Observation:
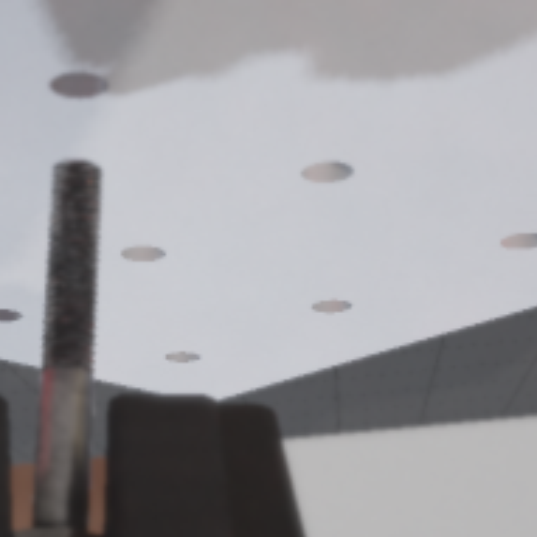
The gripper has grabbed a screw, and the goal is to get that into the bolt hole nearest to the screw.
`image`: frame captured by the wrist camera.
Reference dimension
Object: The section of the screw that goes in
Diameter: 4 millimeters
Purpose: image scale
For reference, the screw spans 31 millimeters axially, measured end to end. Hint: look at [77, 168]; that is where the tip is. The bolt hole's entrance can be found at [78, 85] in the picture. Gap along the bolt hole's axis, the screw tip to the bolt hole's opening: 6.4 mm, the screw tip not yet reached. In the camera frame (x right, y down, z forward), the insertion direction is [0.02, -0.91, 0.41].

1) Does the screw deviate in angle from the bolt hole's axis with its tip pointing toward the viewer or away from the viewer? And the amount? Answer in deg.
away, 2°
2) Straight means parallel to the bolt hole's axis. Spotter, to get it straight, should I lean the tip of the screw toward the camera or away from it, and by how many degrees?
Toward the camera, 2°
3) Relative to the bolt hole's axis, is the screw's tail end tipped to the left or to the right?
left
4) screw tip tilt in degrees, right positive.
2
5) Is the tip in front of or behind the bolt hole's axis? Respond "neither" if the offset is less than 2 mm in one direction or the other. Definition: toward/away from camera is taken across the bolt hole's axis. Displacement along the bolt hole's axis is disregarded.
neither
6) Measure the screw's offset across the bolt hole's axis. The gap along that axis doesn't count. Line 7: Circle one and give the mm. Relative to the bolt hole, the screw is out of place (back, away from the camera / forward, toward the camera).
Back, away from the camera, 1.4 mm
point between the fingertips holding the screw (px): [58, 467]
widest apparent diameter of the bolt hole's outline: 59 px
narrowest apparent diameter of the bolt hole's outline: 27 px
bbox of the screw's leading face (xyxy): [51, 157, 103, 180]
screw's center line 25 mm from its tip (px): [61, 501]
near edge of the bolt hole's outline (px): [79, 71]
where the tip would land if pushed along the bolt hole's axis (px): [78, 93]
